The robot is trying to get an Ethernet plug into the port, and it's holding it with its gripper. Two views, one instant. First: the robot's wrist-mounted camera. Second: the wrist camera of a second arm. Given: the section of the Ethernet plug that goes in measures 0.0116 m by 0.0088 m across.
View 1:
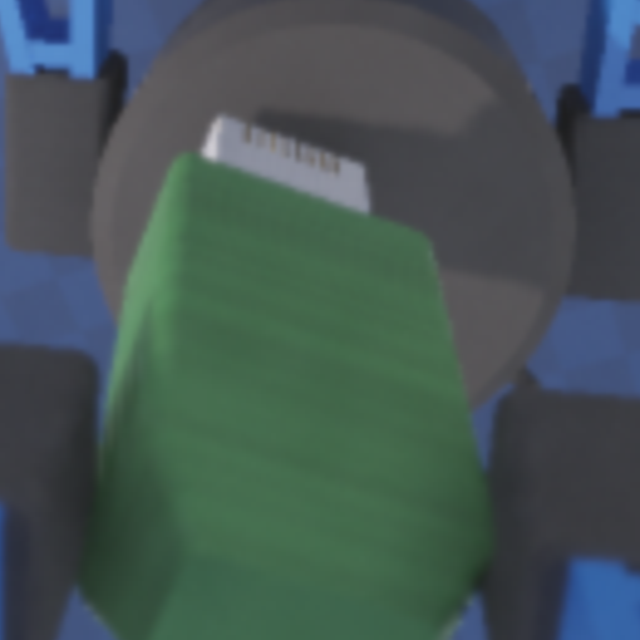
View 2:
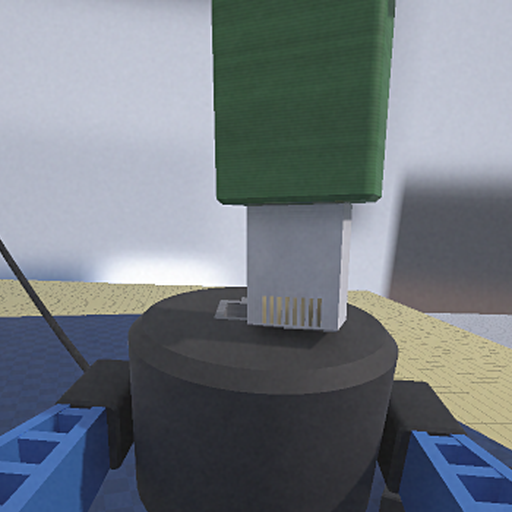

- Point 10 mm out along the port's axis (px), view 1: (322, 327)
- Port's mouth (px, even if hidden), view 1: (324, 281)
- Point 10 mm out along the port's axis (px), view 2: (268, 244)
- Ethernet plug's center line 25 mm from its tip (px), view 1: (279, 334)
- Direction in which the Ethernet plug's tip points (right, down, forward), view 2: [0.02, 0.96, 0.28]
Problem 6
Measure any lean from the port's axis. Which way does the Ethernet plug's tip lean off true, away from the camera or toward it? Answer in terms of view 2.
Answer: Toward
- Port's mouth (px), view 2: (264, 311)
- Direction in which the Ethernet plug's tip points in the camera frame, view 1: [0.04, -0.46, 0.89]
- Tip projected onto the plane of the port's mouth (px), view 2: (296, 334)
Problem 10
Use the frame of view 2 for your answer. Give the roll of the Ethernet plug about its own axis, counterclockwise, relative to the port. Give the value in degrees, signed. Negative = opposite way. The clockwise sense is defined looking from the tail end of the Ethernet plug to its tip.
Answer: -17
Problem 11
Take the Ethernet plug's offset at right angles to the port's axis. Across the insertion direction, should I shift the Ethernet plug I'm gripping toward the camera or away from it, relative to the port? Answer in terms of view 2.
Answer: I should shift it away from the camera.
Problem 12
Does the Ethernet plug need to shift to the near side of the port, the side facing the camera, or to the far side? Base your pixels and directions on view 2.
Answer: far
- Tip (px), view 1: (275, 177)
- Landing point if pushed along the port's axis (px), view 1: (276, 171)
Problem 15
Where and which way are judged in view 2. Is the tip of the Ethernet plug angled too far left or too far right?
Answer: Too far right
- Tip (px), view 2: (297, 323)
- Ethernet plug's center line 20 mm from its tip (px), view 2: (301, 159)
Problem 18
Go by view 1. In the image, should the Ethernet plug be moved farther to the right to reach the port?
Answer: Yes
